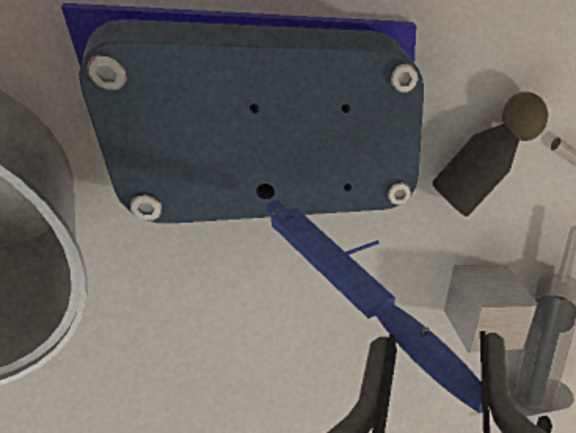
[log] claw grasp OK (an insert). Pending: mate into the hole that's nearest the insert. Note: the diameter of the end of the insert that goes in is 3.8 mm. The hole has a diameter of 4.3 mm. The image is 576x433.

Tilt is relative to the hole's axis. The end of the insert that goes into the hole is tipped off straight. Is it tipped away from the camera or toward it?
toward
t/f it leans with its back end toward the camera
false
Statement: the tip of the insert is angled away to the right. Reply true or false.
false
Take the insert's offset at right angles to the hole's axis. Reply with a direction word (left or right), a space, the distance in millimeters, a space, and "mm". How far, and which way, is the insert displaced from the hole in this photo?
right 1.0 mm
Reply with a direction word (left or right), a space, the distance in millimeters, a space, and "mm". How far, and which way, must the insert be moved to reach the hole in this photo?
left 1.0 mm
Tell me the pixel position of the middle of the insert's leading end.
(273, 207)
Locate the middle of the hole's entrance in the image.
(265, 191)
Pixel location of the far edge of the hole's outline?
(267, 199)
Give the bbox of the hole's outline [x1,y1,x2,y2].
[256, 183, 274, 199]
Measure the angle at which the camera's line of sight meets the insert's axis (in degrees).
42
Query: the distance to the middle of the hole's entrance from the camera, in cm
15.2 cm
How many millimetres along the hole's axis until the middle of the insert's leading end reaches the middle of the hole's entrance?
8.2 mm
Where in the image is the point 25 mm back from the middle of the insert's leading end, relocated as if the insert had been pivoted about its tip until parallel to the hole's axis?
(287, 267)
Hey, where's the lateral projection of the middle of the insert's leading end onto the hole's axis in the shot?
(269, 208)
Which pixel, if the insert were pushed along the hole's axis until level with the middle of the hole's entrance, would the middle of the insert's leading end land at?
(269, 190)
